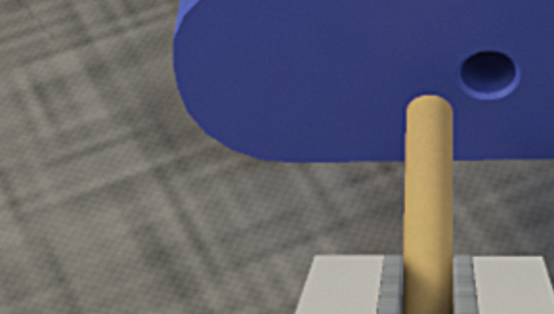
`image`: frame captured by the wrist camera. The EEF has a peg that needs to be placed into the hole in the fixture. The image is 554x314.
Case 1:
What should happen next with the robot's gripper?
Move the peg 6.5 mm right and 1.7 mm towards the camera. Then push it straight in.
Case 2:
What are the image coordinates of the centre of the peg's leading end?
(429, 112)
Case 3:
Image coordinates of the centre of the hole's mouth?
(488, 75)
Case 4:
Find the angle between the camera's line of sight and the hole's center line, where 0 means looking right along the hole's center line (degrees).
41
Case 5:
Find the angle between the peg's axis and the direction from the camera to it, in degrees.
42
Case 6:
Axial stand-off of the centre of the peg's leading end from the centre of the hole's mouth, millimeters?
4.0 mm
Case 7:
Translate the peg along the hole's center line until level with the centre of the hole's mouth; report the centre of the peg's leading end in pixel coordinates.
(429, 88)
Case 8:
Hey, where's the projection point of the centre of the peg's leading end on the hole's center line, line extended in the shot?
(489, 99)
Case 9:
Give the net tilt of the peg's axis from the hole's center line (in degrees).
0
